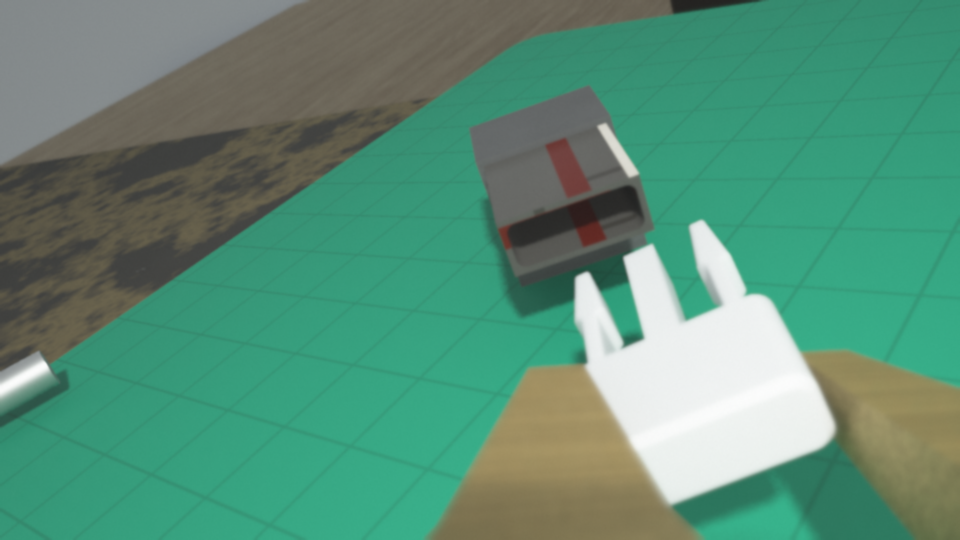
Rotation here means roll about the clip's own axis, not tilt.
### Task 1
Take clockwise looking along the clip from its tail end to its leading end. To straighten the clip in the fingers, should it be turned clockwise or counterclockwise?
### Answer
clockwise
